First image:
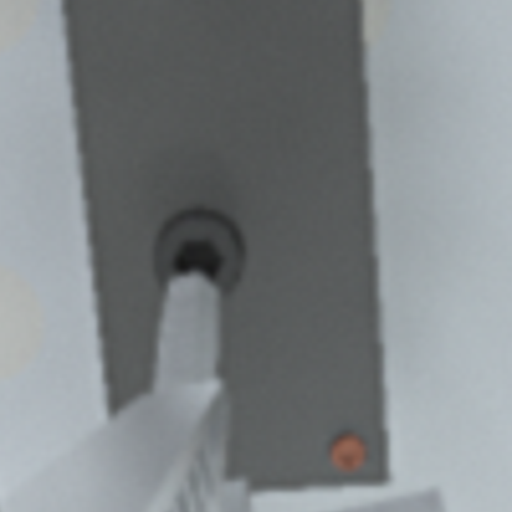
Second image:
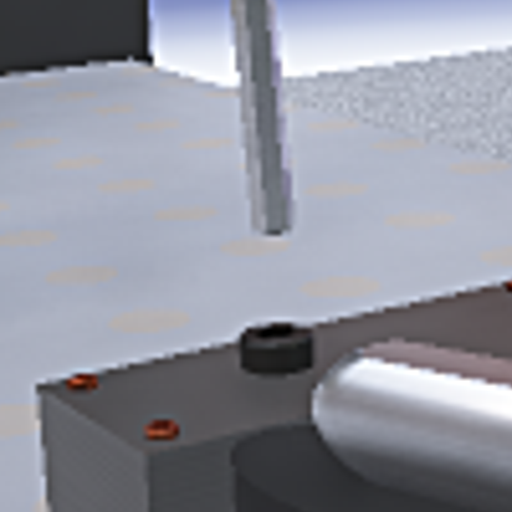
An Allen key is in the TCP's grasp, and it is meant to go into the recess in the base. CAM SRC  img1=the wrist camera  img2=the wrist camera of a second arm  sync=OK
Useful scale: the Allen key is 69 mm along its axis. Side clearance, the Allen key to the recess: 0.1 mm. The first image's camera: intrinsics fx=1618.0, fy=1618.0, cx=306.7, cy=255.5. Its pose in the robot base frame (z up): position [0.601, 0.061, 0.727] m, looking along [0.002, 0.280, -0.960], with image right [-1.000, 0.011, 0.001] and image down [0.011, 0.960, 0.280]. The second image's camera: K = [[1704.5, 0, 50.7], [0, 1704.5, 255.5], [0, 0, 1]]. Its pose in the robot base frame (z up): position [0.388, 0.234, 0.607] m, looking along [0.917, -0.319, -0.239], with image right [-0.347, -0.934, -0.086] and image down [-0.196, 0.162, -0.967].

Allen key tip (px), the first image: [191, 297]
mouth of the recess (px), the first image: [197, 262]
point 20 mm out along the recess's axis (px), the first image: [186, 311]
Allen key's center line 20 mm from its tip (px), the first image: [186, 364]
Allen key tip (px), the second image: [274, 230]
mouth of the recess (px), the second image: [275, 333]
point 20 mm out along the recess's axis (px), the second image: [268, 207]
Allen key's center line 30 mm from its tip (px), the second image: [255, 36]
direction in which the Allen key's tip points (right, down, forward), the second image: [0.13, 0.95, 0.29]
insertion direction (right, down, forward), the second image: [0.09, 0.97, 0.24]
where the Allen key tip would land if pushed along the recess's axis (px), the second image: [280, 333]
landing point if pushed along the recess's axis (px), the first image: [200, 258]
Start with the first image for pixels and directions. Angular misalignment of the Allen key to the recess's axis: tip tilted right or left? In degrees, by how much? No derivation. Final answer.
left, 3°
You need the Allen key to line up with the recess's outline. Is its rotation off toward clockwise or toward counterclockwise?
It's off toward counterclockwise.
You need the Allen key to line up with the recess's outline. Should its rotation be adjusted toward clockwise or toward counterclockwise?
It should be adjusted toward clockwise.
